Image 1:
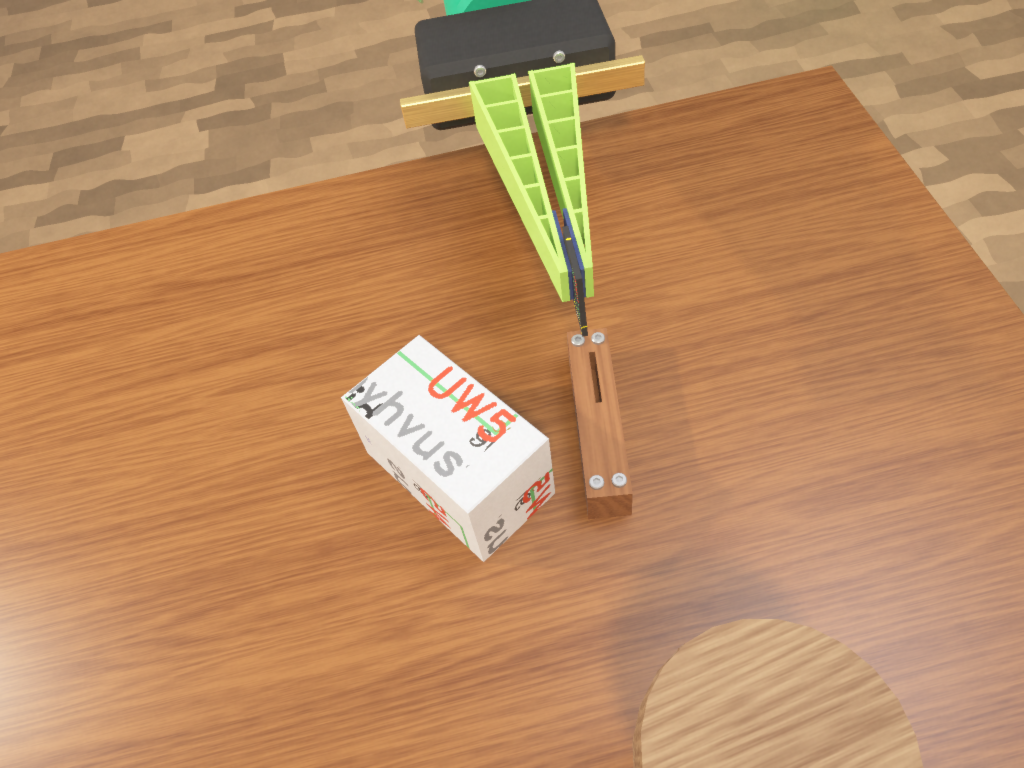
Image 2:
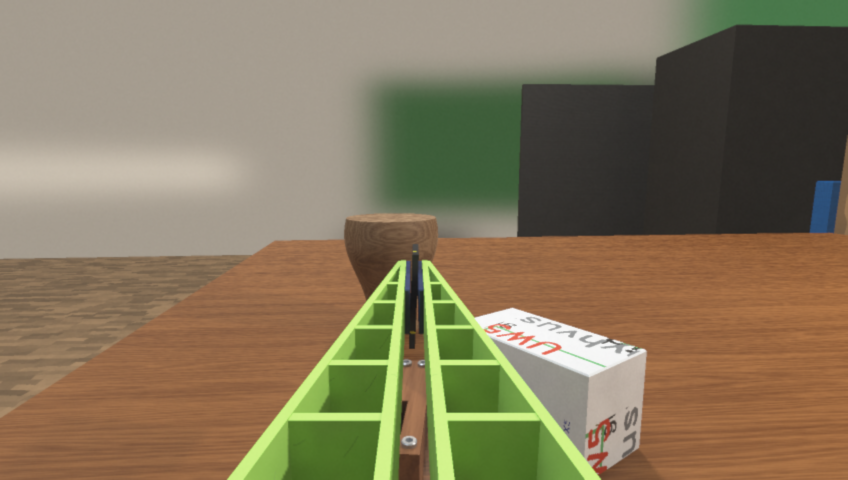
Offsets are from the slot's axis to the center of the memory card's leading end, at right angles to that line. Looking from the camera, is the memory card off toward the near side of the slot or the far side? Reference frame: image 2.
Near side
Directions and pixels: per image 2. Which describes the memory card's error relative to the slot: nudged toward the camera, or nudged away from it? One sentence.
It's nudged toward the camera.
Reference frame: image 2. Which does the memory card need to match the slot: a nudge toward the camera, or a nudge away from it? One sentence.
It needs a nudge away from the camera.
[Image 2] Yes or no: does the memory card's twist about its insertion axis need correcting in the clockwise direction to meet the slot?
Yes
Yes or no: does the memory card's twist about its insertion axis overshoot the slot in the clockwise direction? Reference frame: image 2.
No
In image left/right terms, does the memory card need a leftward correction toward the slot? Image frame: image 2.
Yes
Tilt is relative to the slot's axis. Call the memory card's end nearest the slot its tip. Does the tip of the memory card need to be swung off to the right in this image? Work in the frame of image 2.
Yes.
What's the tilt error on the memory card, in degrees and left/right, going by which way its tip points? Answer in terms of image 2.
2.5° left
